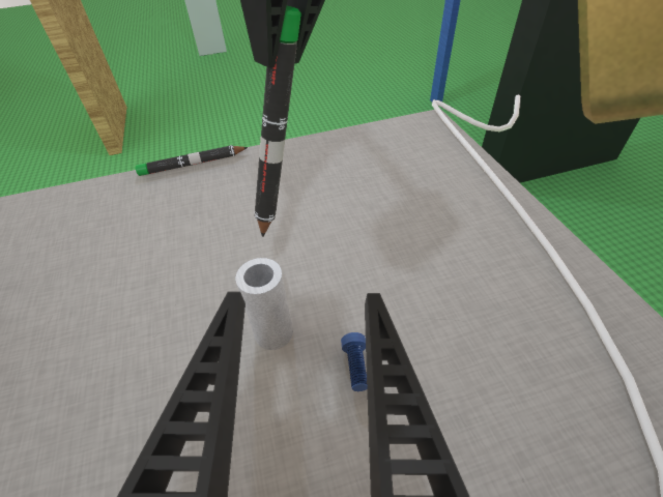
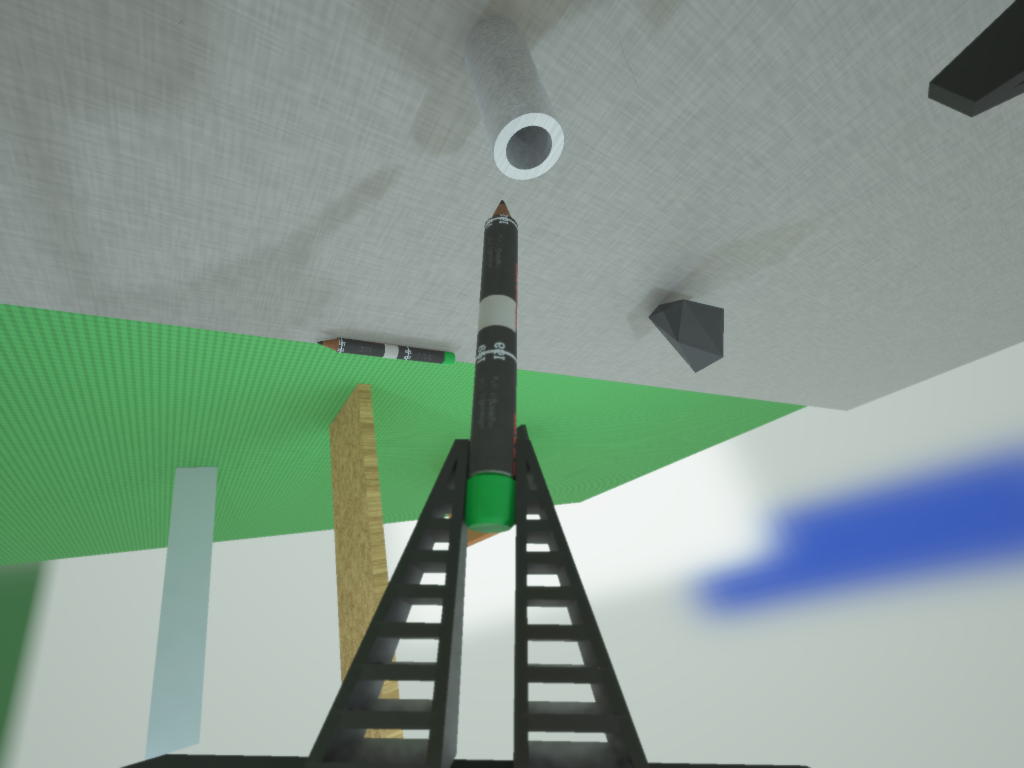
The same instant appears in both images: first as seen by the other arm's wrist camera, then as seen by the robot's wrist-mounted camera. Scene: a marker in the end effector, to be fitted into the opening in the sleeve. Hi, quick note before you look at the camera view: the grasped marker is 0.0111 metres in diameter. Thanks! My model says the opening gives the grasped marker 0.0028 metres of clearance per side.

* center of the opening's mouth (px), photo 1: (258, 275)
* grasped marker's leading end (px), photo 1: (262, 236)
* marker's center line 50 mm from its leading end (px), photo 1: (271, 154)
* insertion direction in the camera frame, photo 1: [0.05, 0.69, 0.72]
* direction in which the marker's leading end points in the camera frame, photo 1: [-0.17, 0.76, 0.63]
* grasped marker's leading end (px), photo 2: (502, 201)
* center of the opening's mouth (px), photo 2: (529, 148)
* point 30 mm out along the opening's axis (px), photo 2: (550, 209)
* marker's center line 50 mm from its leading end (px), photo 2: (498, 312)
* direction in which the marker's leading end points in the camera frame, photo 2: [0.01, -0.85, 0.52]
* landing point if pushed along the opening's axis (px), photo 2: (493, 170)
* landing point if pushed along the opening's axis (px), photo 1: (267, 255)
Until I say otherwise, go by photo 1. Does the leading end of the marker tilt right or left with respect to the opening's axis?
left
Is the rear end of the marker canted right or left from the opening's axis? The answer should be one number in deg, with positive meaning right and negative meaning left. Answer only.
+14
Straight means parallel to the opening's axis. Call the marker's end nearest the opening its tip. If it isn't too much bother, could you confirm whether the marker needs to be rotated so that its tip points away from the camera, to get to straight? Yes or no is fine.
Yes
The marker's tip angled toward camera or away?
toward
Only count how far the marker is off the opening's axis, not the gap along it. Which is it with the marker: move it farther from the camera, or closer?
Move it closer to the camera, 12.8 mm.
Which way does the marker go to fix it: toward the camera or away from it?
Toward the camera, 12.8 mm.
